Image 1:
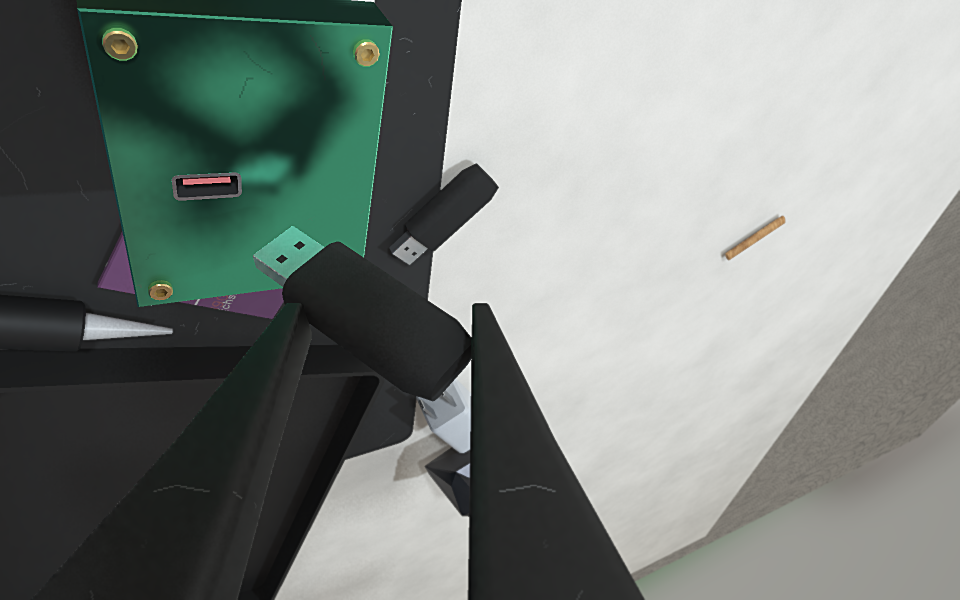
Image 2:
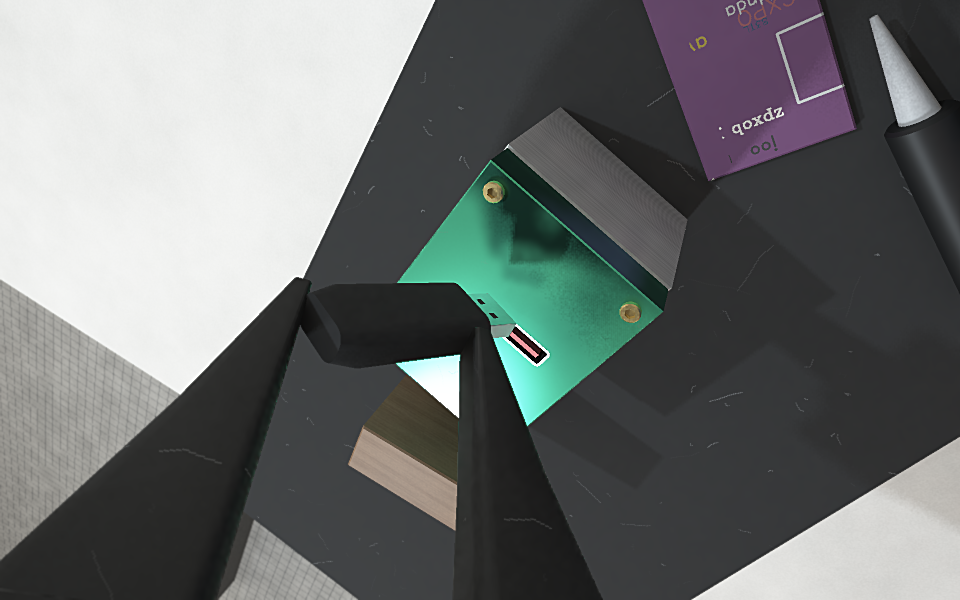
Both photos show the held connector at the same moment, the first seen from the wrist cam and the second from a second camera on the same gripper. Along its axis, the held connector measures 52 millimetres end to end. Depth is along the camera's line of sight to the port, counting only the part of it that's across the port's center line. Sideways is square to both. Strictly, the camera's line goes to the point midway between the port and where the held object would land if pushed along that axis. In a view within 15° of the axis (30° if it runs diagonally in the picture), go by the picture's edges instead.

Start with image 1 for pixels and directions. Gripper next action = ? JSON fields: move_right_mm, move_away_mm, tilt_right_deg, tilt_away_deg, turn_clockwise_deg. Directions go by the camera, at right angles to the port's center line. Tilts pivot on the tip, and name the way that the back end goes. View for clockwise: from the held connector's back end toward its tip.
{"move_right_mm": -9.8, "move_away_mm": -11.3, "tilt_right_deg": -30, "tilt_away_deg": -7, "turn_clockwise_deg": 13}
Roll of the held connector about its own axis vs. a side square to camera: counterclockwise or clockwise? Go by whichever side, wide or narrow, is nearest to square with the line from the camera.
Clockwise
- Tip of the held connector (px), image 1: (274, 246)
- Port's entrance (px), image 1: (207, 186)
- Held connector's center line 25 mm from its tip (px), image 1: (356, 303)
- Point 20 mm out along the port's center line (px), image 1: (222, 243)
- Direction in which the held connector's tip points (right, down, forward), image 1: [-0.81, -0.52, 0.29]
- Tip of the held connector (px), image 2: (498, 314)
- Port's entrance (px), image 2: (525, 344)
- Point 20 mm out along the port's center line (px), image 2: (501, 384)
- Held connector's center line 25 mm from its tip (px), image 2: (423, 320)
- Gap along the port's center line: 11 mm
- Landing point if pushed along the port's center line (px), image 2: (512, 295)
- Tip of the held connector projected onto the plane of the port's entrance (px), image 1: (263, 215)
